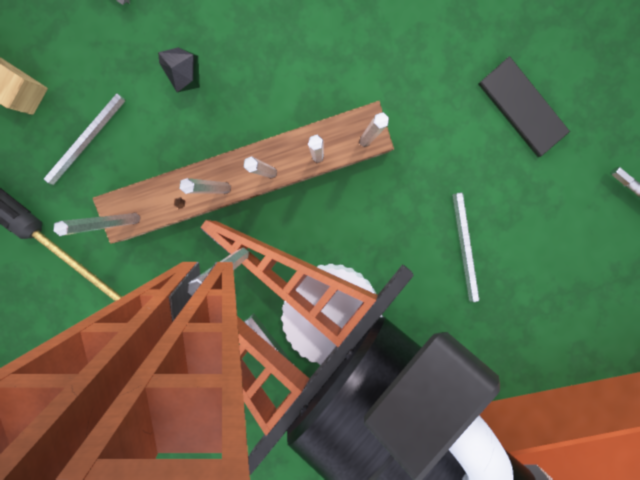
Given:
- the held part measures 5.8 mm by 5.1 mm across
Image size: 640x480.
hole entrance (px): (179, 203)
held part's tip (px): (242, 253)
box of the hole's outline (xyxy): [174, 197, 185, 208]
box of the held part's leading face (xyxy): [237, 247, 248, 259]
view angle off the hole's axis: 21.2 degrees
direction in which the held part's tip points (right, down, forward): [0.00, -0.11, 0.99]
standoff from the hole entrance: 28 mm
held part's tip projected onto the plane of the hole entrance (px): (254, 245)

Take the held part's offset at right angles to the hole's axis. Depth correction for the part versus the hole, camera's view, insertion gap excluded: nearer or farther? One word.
farther

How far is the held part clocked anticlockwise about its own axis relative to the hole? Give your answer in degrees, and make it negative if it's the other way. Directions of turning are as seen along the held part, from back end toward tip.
4.6
